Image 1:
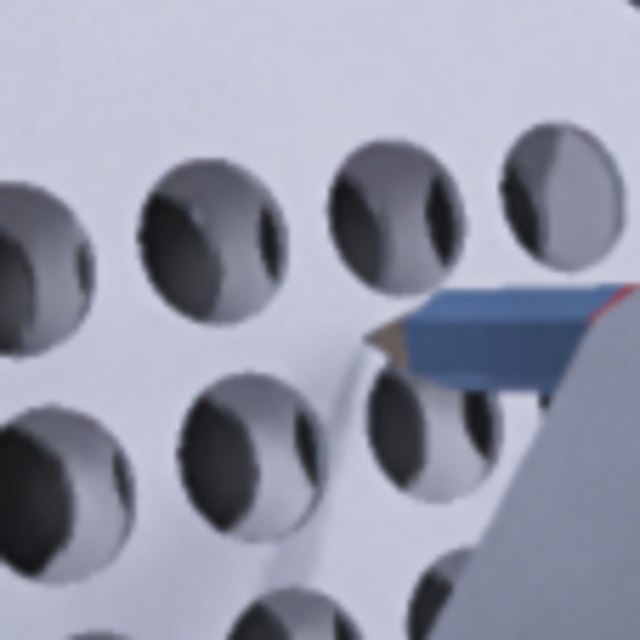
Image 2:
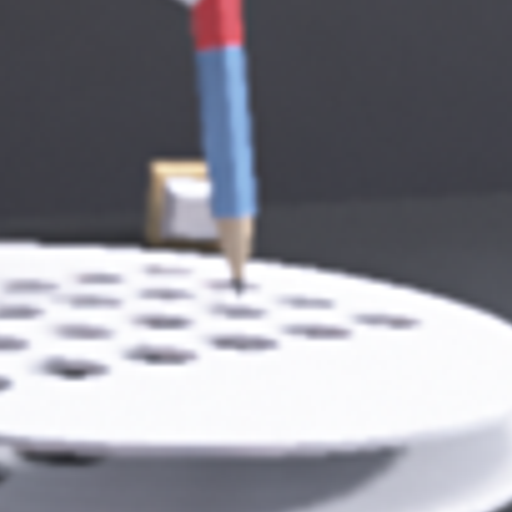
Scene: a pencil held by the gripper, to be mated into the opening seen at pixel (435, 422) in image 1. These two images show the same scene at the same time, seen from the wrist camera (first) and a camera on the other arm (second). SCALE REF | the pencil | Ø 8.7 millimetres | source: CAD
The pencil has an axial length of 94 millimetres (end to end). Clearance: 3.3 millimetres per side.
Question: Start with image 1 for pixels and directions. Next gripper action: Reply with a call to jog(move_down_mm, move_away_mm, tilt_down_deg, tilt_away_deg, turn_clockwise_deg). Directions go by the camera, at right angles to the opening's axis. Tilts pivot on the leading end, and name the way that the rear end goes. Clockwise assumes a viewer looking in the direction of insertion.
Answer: jog(9.0, 5.7, -6, 7, 0)

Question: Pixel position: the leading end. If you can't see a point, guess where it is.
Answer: (366, 338)

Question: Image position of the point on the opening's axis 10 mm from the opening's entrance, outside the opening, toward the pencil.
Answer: (493, 411)

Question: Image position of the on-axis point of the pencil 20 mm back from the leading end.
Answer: (463, 340)

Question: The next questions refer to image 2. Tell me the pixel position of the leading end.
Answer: (239, 298)

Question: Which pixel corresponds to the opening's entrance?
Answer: (231, 310)

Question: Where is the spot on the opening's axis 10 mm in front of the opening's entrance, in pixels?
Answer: (235, 258)

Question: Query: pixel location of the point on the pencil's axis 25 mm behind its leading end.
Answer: (228, 171)

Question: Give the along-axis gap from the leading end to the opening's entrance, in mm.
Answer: 0

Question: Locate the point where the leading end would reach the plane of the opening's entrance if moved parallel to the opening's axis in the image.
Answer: (239, 301)

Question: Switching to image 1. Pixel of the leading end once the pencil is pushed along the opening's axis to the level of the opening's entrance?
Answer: (364, 339)

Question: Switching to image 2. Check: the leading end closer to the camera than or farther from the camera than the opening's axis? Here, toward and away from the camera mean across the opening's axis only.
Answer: farther
